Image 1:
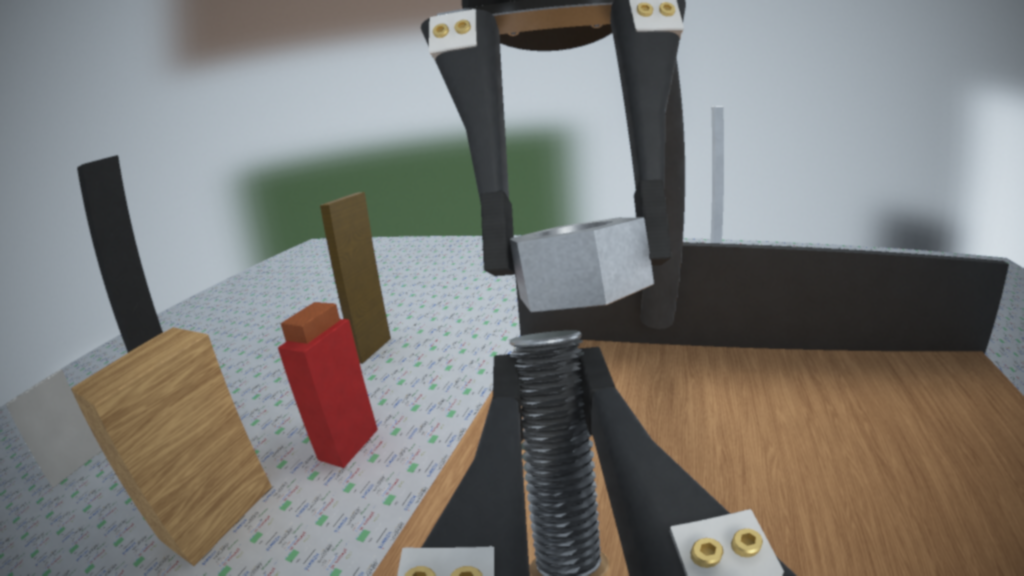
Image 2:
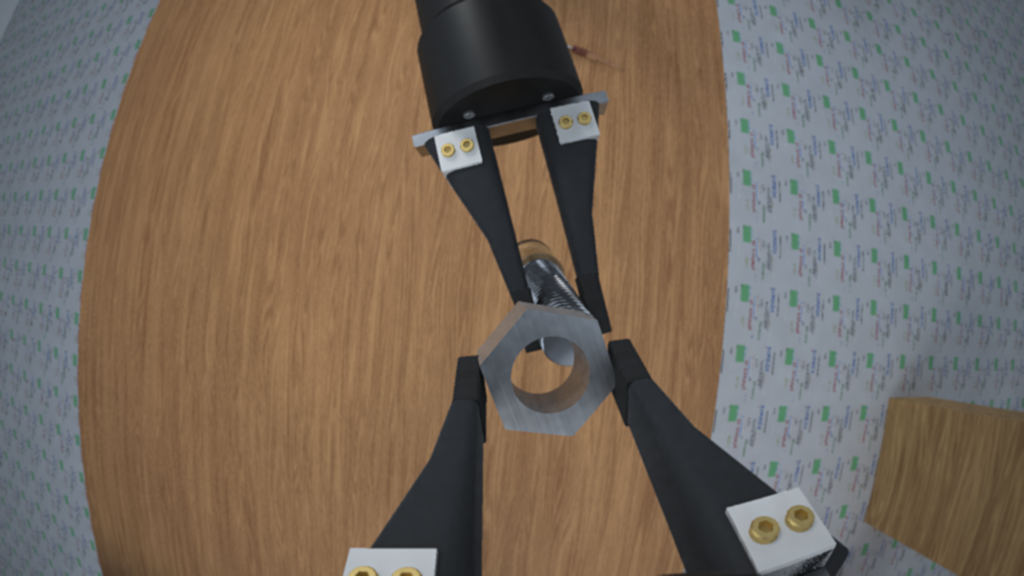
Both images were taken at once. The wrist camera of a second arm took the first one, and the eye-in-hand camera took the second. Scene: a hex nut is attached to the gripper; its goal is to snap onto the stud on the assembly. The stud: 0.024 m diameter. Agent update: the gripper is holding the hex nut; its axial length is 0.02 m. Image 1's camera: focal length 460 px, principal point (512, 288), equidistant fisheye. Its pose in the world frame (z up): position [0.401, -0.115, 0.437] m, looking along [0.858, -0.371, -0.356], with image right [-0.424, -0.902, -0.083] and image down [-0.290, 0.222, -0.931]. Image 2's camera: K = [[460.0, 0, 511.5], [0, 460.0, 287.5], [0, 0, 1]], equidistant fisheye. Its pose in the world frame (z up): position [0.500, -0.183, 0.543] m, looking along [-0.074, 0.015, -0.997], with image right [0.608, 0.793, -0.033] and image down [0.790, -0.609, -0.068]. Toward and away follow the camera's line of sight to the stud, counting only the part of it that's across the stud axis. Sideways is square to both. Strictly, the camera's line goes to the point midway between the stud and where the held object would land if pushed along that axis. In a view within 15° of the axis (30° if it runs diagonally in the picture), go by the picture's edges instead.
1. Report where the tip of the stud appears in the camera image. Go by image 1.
(544, 335)

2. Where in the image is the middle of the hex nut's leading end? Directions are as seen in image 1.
(584, 292)

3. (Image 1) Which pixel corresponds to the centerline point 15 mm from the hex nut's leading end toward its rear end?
(576, 245)

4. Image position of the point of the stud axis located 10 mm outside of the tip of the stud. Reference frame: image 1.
(541, 304)

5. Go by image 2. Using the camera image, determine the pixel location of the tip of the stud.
(571, 339)

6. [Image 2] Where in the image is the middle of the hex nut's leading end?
(539, 359)

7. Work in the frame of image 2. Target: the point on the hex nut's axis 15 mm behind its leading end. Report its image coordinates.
(547, 371)

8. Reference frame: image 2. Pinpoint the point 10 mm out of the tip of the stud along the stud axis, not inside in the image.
(577, 350)

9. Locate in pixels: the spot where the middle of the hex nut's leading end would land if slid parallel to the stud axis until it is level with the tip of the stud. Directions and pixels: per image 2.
(534, 345)

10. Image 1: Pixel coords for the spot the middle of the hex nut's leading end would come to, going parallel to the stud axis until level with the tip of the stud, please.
(588, 330)

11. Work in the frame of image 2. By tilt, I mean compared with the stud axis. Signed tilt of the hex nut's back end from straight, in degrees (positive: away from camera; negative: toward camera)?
-10°

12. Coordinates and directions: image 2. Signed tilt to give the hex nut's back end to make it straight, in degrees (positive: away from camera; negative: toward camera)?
+10°

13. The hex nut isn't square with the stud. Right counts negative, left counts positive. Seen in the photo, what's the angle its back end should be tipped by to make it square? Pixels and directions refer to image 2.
6°

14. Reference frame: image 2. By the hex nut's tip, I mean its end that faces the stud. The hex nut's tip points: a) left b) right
a

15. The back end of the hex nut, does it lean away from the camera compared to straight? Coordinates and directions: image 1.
No

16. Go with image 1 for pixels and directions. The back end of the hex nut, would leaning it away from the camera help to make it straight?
Yes
